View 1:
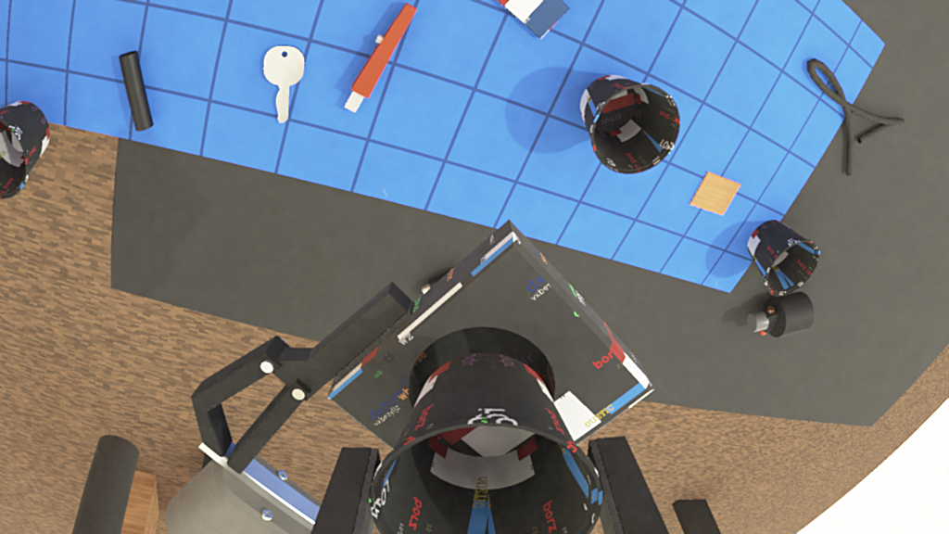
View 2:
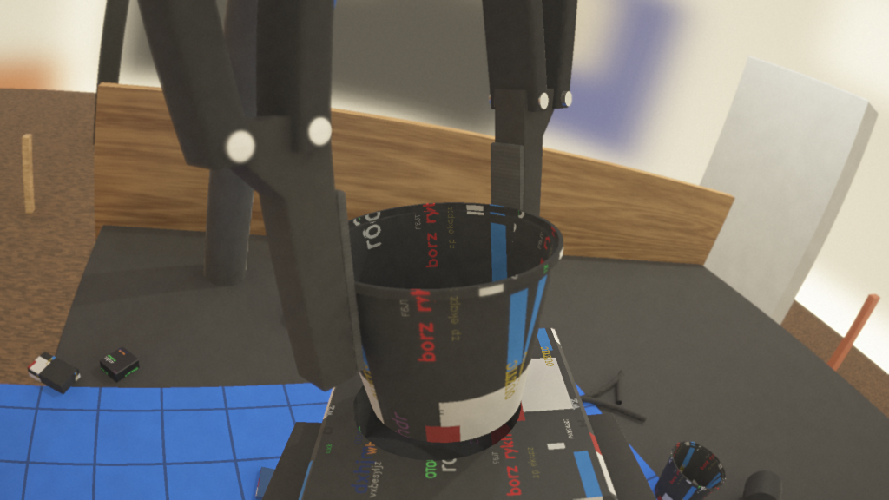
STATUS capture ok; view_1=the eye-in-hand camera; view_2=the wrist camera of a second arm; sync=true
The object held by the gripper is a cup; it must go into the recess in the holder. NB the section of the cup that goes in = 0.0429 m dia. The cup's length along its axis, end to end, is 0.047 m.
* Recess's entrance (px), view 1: (481, 391)
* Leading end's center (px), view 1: (484, 408)
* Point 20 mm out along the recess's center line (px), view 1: (483, 428)
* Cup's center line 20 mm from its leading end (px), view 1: (485, 447)
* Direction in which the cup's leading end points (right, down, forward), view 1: [0.01, -0.36, 0.93]
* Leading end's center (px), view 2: (446, 391)
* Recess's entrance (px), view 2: (436, 402)
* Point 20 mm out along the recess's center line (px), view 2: (433, 344)
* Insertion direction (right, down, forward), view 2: [0.03, 0.93, 0.35]
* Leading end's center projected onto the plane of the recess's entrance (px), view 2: (446, 405)
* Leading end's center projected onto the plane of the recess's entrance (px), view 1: (484, 399)
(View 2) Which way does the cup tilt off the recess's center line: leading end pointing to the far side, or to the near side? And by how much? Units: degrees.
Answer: 1° to the far side
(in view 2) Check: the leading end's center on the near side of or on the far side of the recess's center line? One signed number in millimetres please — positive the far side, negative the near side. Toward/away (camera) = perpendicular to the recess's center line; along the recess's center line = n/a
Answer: -1.8
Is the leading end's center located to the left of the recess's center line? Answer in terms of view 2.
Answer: No
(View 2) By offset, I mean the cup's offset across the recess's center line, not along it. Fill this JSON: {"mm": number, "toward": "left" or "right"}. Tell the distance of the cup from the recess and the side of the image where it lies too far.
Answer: {"mm": 2.9, "toward": "right"}
